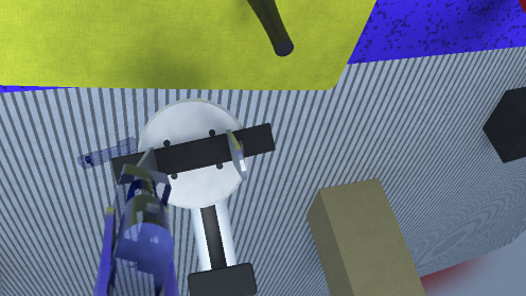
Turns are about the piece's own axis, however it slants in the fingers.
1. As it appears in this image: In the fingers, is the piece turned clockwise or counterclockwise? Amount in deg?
15° clockwise
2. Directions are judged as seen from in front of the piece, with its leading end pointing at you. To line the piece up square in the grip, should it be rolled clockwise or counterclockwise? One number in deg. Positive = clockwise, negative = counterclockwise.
15
